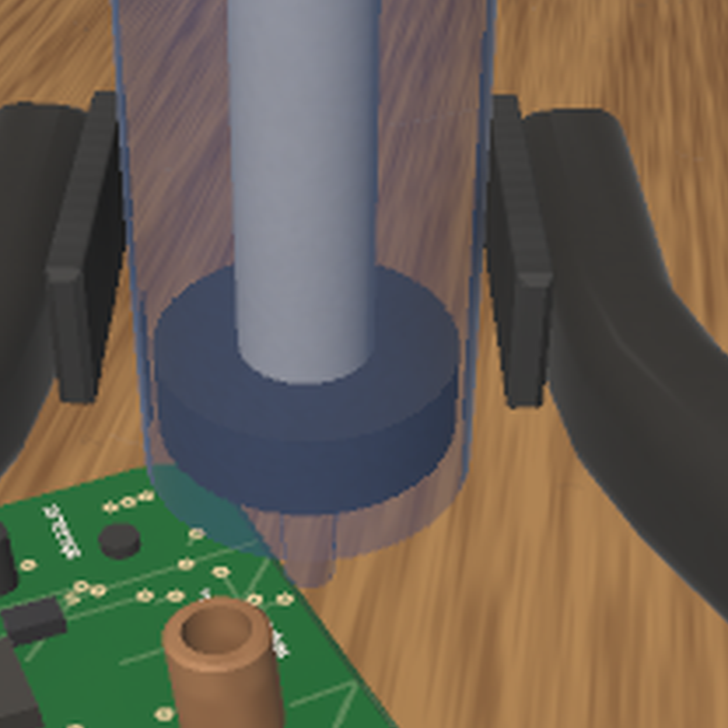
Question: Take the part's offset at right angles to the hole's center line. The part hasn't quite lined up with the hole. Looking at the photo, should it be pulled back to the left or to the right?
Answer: It should be pulled back to the left.
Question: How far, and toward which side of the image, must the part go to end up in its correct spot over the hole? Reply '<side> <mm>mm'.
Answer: left 6.9mm
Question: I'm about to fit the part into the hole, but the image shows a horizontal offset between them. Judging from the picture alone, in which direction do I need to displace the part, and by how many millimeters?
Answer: Left, 6.9 mm.
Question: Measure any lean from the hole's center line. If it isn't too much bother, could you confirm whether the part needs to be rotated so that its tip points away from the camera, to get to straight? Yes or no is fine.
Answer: No
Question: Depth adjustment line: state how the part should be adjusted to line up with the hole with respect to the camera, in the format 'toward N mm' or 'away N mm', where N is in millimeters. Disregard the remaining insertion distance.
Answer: toward 0.6 mm
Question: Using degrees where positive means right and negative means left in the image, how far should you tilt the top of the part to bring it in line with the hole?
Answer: -3.6°
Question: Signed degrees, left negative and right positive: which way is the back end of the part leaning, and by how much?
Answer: +3.6°
